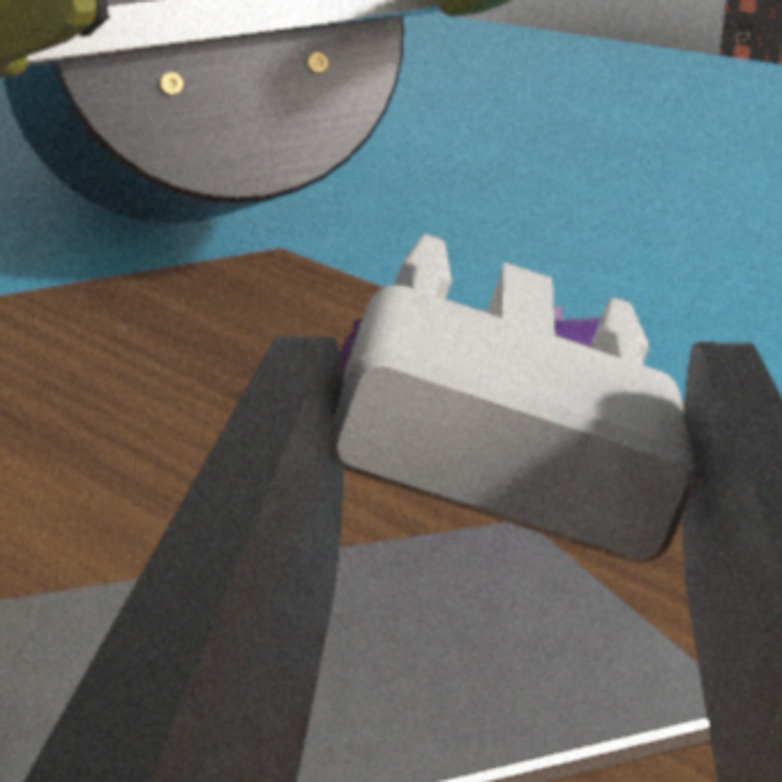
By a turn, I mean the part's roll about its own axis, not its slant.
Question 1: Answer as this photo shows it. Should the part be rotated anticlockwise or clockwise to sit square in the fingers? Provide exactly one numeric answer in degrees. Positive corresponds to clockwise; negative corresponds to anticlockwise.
-19
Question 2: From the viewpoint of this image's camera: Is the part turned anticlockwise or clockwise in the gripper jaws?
clockwise
